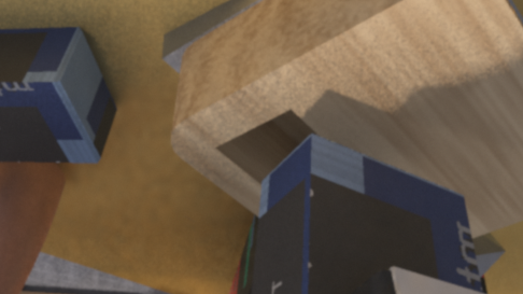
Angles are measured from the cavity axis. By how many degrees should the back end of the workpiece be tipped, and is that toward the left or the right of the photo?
6°, toward the right.

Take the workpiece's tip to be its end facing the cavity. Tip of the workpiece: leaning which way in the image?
Right

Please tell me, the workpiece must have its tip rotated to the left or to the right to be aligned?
To the left.

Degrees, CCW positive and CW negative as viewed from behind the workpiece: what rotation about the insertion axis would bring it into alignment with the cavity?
-25°

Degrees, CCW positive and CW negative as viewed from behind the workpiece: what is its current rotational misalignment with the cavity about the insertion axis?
25°

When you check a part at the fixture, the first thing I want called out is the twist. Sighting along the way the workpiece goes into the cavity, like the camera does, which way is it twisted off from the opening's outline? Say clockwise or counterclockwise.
counterclockwise

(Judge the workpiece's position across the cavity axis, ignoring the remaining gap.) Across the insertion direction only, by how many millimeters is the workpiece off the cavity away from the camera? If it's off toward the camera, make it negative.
-8.8 mm

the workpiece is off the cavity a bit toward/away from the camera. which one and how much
toward, 8.8 mm

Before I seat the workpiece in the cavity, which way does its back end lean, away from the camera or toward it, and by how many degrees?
Away from the camera, by 3 degrees.

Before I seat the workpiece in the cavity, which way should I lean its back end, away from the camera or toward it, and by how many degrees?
Toward the camera, by 3 degrees.

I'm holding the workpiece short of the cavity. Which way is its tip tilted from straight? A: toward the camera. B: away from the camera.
A

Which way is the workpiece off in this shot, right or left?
It's off to the right.
